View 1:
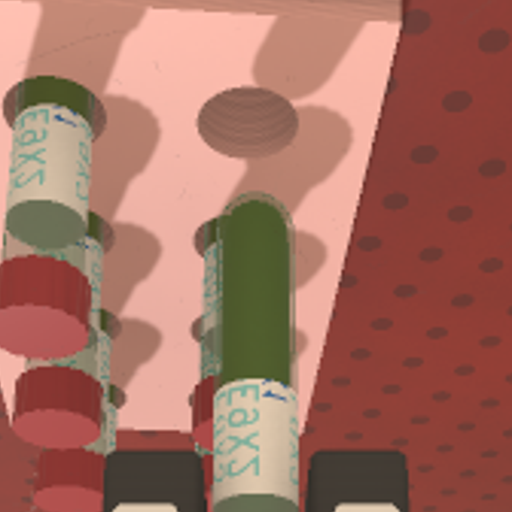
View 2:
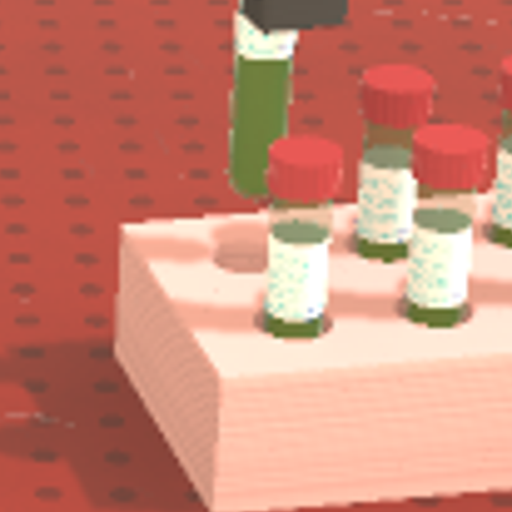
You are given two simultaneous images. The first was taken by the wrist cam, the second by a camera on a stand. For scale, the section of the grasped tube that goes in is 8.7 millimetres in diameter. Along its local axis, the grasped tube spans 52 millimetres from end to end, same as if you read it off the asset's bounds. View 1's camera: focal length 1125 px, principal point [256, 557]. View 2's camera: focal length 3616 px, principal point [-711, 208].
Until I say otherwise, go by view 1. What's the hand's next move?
It's lined up and straight, so push it straight in.
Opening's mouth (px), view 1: [247, 124]
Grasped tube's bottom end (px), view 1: [255, 201]
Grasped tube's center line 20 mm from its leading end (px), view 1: [255, 354]
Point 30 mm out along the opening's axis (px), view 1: [247, 348]
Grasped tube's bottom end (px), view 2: [254, 196]
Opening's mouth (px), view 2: [246, 257]
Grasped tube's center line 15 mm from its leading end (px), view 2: [260, 110]
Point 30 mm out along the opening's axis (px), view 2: [259, 85]
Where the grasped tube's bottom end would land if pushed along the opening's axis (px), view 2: [249, 254]
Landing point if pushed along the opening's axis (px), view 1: [255, 129]
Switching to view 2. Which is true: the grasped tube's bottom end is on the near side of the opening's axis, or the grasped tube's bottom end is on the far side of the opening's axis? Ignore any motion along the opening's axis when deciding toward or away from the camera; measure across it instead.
Far side
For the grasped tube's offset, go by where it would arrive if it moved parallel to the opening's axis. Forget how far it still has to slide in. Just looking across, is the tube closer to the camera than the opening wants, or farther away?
farther away
